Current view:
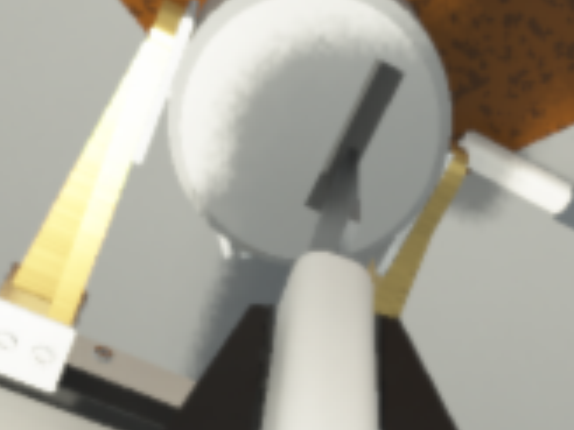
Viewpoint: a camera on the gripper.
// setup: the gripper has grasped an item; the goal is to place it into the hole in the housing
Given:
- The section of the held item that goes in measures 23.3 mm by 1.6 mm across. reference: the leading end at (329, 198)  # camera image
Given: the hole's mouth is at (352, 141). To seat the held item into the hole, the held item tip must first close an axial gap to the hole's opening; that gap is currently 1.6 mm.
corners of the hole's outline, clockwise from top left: (376, 57), (405, 72), (331, 218), (304, 205)
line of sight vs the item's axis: 19 deg
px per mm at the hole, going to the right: 5.8
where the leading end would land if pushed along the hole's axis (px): (328, 194)

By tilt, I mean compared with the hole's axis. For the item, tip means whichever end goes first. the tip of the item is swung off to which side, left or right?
right

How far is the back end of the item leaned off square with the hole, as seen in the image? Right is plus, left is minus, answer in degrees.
-3°

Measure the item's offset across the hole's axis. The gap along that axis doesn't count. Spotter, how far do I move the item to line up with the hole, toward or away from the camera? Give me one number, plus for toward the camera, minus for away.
+8 mm

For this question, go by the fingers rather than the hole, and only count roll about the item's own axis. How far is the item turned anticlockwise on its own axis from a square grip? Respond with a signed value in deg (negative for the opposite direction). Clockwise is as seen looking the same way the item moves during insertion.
-16

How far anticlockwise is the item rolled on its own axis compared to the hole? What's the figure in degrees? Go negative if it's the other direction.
6

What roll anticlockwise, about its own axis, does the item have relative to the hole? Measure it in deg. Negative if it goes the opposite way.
6

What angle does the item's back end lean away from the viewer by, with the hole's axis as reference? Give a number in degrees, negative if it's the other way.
-1
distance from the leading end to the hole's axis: 1.0 cm
